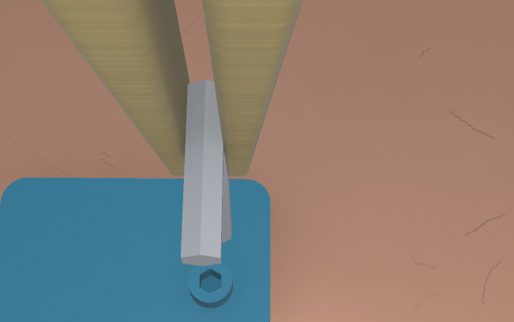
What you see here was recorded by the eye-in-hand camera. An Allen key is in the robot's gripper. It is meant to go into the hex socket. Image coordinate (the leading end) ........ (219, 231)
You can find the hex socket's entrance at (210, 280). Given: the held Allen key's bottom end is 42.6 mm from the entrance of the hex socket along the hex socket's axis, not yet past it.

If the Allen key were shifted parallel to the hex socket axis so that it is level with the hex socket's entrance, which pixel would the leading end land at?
(225, 285)
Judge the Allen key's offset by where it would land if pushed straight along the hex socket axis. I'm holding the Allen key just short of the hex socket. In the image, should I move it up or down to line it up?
up
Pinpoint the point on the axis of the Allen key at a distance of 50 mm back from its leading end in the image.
(207, 117)
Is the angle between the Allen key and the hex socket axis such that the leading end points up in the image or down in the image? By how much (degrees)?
0°
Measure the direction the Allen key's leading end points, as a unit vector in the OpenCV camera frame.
[-0.02, 0.39, 0.92]
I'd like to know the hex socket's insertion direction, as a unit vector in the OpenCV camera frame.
[-0.02, 0.39, 0.92]
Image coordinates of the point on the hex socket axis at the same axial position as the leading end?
(200, 225)
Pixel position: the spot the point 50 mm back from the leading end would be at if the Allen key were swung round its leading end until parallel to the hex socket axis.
(206, 117)
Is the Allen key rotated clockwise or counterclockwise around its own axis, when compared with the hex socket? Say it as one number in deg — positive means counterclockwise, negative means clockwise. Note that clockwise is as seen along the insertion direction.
0
